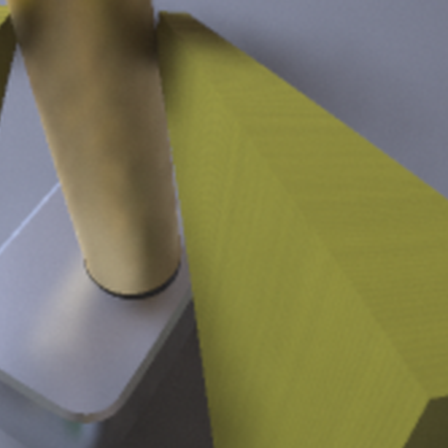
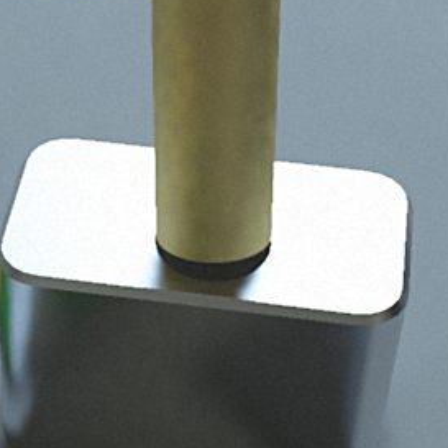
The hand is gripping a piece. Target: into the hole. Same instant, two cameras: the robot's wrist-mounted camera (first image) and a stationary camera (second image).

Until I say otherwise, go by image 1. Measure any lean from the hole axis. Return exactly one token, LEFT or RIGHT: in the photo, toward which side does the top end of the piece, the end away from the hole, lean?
LEFT
